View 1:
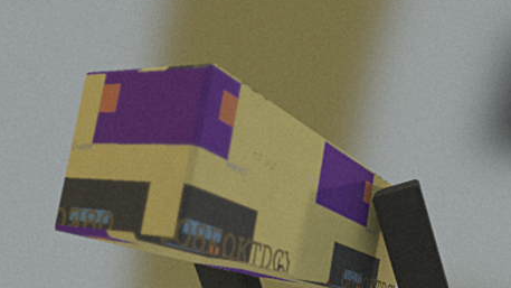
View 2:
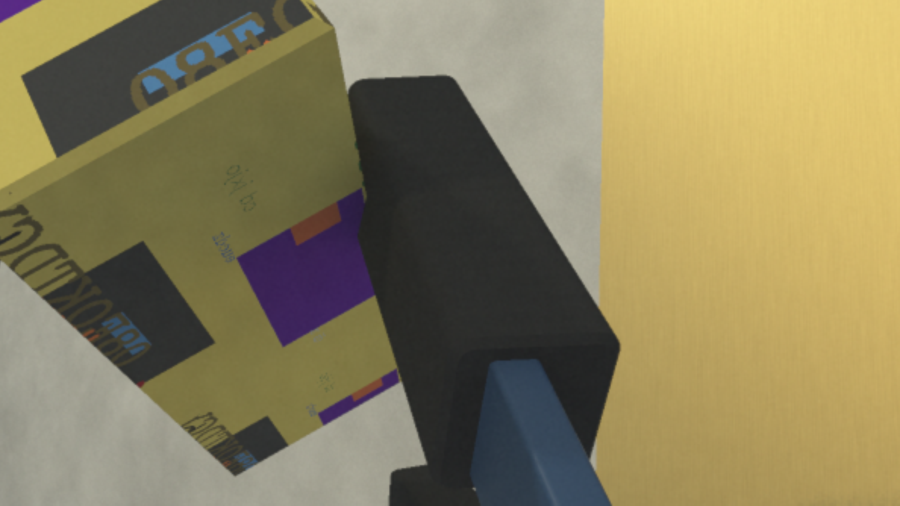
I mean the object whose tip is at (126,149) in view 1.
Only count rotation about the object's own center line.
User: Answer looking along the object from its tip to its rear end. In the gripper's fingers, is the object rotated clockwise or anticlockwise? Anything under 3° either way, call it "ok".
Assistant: clockwise
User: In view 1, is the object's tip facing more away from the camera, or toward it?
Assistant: toward
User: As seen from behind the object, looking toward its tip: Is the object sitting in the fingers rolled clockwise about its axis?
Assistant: no
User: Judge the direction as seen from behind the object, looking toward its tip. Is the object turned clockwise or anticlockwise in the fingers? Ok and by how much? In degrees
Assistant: 23.2° anticlockwise
